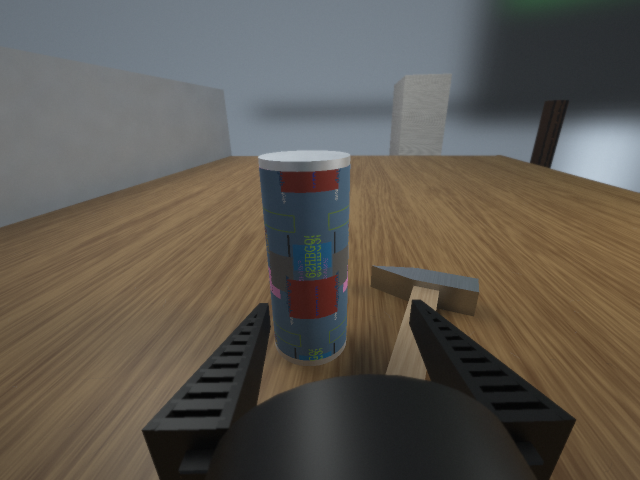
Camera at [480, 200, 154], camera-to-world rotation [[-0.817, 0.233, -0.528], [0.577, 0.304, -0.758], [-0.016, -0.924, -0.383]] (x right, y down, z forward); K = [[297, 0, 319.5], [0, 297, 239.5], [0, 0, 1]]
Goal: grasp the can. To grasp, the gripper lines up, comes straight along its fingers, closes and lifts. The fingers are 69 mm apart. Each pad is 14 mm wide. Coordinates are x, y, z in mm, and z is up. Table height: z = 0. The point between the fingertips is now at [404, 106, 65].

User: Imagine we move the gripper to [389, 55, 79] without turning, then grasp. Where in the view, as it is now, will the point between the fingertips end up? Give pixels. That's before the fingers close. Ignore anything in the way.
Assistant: [308, 246]

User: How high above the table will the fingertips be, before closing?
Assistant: 79 mm

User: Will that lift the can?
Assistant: Yes.

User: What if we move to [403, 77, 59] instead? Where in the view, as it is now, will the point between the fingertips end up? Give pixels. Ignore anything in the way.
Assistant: [309, 296]

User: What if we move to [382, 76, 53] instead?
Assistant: [337, 293]

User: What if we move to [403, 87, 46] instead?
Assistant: [319, 324]

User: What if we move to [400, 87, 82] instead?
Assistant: [323, 266]

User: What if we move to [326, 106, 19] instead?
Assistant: [428, 328]

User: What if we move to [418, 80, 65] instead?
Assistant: [288, 298]

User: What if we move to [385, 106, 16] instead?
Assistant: [365, 370]

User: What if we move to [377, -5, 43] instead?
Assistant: [282, 259]
